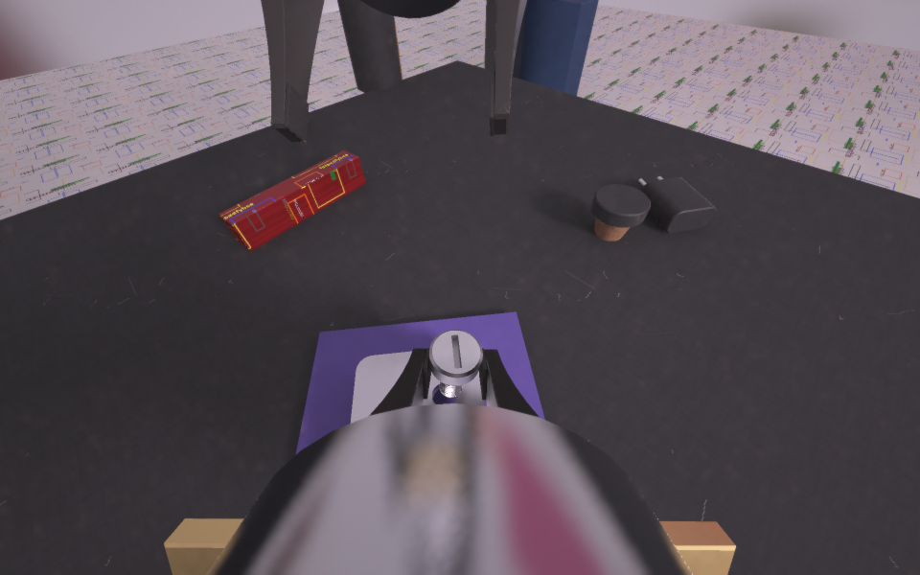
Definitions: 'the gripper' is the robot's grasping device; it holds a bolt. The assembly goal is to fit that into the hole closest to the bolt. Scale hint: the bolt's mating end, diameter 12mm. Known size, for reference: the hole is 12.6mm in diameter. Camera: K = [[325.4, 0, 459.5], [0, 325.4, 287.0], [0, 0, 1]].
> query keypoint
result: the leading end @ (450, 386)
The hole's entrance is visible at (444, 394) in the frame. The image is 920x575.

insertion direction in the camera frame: [0.02, 0.64, 0.77]
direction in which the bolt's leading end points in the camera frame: [-0.09, 0.64, 0.77]
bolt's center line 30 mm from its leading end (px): (455, 359)
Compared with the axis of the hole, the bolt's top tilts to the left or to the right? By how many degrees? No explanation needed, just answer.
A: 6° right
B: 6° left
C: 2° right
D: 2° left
A
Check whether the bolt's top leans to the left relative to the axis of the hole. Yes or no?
no
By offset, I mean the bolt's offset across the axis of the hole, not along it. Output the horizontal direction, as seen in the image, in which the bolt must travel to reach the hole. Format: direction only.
left
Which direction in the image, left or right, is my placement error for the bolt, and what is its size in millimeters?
Right, 3.8 mm
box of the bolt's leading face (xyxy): [439, 376, 461, 397]
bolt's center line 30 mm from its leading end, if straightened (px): (447, 359)
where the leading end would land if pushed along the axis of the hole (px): (450, 387)
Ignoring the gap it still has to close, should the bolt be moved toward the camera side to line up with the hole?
Yes
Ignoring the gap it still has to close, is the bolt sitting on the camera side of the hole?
No
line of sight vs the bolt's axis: 23°
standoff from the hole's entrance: 0.7 mm
